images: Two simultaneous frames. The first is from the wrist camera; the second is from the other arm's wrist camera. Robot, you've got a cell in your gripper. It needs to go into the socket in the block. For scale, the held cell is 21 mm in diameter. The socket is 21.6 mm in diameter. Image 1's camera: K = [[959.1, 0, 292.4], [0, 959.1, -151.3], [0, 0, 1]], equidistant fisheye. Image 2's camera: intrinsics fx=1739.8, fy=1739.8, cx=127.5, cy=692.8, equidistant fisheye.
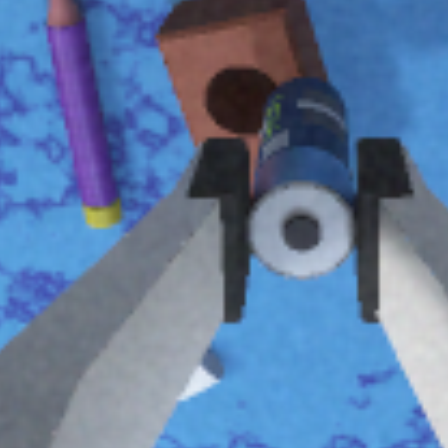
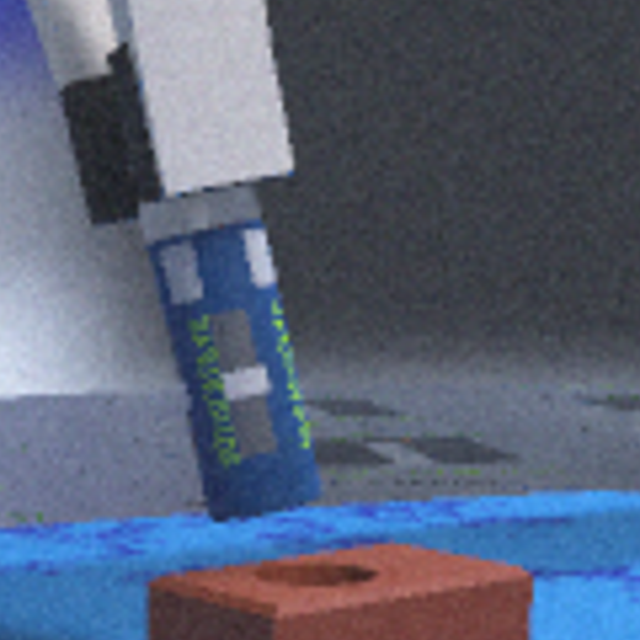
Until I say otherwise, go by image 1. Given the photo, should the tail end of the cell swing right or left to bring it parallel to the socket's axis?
Left
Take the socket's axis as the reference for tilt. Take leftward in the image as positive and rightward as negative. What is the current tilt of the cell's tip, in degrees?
3°
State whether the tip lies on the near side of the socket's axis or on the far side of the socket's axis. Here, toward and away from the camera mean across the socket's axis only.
Near side
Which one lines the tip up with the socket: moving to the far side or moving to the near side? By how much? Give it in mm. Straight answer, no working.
6.7 mm to the far side
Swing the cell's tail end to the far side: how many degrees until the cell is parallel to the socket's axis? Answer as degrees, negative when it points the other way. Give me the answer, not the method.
+11
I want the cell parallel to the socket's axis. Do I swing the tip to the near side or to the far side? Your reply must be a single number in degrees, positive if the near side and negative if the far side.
+11
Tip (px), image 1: (305, 114)
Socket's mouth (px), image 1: (243, 101)
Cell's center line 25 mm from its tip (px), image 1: (304, 149)
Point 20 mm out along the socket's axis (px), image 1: (229, 138)
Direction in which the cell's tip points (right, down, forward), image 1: [0.02, -0.05, 1.00]
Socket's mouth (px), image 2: (316, 574)
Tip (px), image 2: (266, 509)
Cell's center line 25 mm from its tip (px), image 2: (236, 373)
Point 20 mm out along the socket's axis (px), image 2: (315, 459)
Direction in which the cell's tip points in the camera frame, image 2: [0.22, 0.95, 0.20]
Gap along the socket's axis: 9.2 mm
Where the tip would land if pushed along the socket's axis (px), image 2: (267, 559)
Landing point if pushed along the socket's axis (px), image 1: (309, 98)
